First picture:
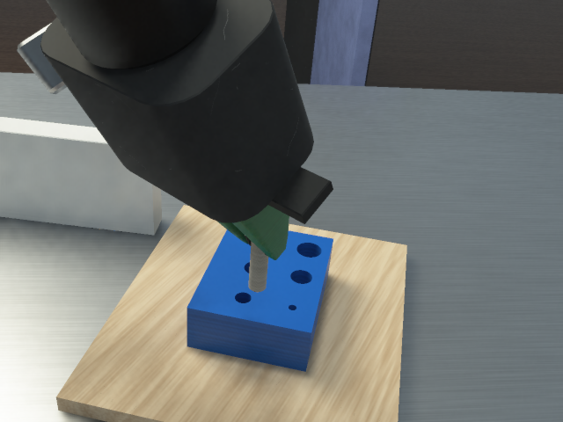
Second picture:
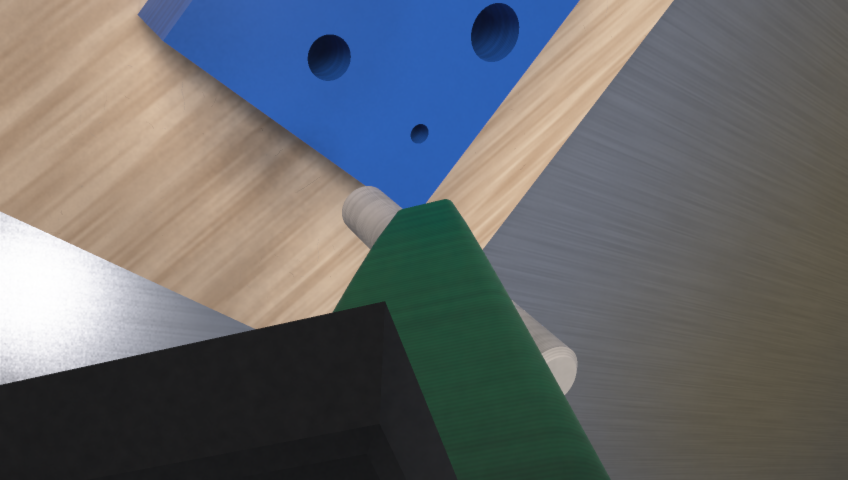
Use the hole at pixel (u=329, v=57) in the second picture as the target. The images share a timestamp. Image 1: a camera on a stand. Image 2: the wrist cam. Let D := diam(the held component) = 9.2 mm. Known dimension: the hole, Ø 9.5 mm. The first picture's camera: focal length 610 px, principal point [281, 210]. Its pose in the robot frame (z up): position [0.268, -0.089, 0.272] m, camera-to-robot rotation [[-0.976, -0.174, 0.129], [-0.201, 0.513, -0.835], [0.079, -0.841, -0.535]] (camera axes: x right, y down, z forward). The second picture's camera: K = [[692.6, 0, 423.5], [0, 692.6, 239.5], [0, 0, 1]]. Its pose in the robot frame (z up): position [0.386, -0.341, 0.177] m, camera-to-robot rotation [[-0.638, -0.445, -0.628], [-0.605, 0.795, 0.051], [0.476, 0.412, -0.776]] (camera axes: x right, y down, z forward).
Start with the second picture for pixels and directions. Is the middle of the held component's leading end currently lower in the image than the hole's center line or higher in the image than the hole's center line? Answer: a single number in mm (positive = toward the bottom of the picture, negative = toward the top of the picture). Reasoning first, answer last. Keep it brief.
Tip at [362, 207], hole at [329, 57]
Gap along the axis ≈ 26.1 mm
Pushed straight in, it lands at [314, 162]
Its miss has a component of 101.1 px toward the bottom of the picture
Scale that way ≈ 4.57 px/mm
Offset = 101.1 / 4.57 = 22.1 mm
Final answer: 22.1

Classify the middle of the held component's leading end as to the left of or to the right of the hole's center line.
left

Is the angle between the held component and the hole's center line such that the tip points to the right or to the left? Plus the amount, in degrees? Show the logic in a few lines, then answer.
Tip at [362, 207]
10 mm back along its center line: [385, 228]
If it were straight, that would be at [385, 228]
The difference has a component of 0.0 px to the left
At about 5.21 px/mm, that's 0.0 / 5.21 = 0.0 mm
Its back end leans asin(0.0 / 10) = 0° that way
Final answer: 0°
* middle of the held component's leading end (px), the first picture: [257, 287]
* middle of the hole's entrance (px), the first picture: [243, 297]
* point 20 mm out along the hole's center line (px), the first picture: [244, 270]
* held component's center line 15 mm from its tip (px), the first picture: [258, 264]
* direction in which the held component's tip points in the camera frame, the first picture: [-0.08, 0.84, 0.54]
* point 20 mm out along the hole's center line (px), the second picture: [369, 80]
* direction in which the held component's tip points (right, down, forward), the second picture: [-0.48, -0.41, 0.78]
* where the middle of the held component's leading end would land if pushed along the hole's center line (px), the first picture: [254, 324]
